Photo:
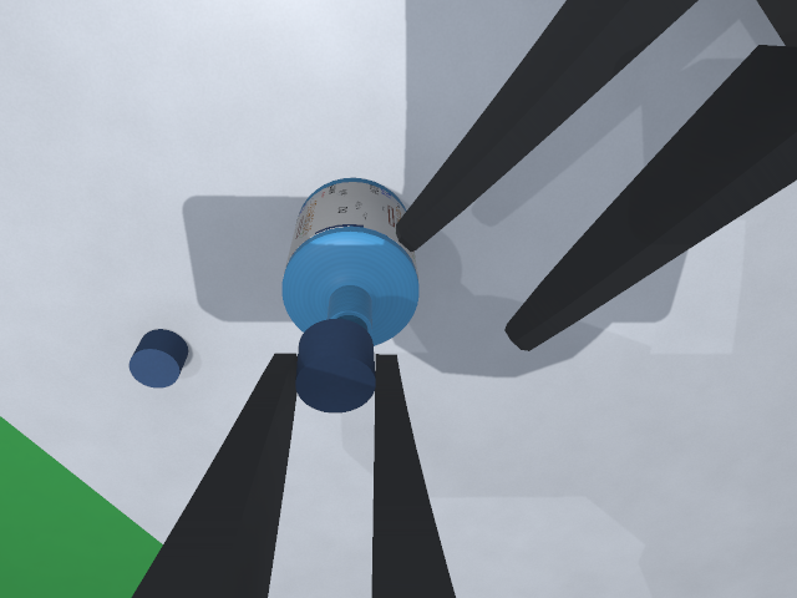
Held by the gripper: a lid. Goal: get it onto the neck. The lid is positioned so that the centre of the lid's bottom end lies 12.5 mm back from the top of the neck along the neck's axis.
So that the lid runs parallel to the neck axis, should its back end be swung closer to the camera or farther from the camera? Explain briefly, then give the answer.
If it were straight, the lid would be seen about 36° from end-on
It's seen about 41° from end-on
Its back end leans 41 - 36 = 5° farther from the camera, so its leading end points closer to the camera
=> Closer
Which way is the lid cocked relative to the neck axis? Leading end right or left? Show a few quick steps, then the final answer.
Leading end at (336, 347)
10 mm back along its center line: (336, 377)
If it were straight, that would be at (334, 374)
The difference has a component of 2.1 px right
At about 4.65 px/mm, that's 2.1 / 4.65 = 0.5 mm
Its back end leans asin(0.5 / 10) = 3° that way, so its leading end points left
=> Left
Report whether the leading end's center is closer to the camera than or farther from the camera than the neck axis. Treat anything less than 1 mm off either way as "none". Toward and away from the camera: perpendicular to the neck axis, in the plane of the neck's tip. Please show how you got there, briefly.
Leading end at (336, 347), neck at (349, 330)
Gap along the axis ≈ 12.5 mm
Pushed straight on, it lands at (338, 317)
Its miss has a component of 12.9 px closer to the camera
Scale that way ≈ 3.35 px/mm
Offset = 12.9 / 3.35 = 3.9 mm
=> Closer
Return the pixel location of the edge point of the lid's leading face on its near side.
(338, 317)
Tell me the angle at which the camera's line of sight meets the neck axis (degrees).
34 deg
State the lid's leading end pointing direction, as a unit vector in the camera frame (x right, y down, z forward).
[-0.08, -0.59, 0.80]
